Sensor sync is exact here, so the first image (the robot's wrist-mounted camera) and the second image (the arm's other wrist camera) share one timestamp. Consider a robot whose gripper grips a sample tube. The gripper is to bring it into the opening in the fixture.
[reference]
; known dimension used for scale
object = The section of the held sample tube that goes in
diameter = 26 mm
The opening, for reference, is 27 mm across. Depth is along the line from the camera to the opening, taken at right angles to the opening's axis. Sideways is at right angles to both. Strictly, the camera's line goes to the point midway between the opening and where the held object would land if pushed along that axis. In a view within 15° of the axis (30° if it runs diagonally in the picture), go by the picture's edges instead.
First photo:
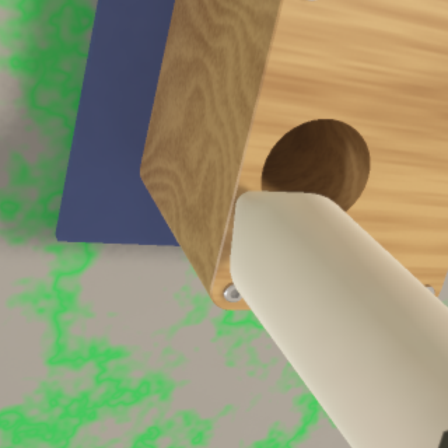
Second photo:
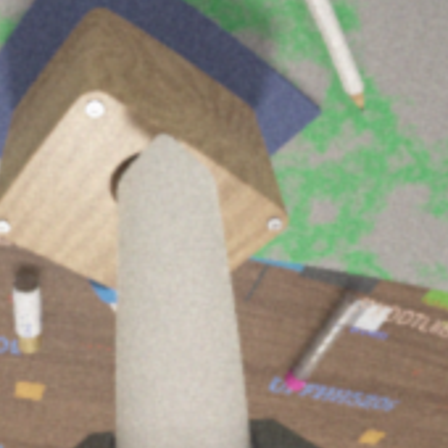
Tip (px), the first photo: [249, 204]
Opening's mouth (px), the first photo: [317, 174]
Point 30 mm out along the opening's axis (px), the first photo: [375, 232]
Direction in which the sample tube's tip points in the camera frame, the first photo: [-0.53, -0.39, 0.75]
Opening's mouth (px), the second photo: [152, 185]
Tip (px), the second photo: [163, 143]
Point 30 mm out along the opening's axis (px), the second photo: [157, 249]
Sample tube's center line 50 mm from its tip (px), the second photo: [172, 263]
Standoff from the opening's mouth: 2 mm
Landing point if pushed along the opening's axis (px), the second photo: [163, 140]
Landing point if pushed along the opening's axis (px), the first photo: [247, 201]
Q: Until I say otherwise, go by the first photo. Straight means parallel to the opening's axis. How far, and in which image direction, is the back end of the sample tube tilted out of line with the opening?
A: 2° to the right
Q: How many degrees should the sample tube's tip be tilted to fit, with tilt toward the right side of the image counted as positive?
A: 2°
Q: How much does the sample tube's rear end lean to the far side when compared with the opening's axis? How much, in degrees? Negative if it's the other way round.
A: 1
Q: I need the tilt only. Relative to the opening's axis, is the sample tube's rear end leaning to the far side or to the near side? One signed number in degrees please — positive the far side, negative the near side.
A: 1
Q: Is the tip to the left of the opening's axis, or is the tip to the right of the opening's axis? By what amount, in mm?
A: Left, 16 mm
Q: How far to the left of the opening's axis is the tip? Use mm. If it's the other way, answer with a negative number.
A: 16
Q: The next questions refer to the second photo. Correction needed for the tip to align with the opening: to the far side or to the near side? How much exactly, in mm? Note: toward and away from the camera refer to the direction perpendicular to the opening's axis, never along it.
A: Far side, 17 mm
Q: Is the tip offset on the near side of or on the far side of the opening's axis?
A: Near side
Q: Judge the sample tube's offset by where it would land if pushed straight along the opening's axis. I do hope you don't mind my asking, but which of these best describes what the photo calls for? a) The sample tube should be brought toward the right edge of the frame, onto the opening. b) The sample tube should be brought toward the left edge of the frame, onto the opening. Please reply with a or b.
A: b
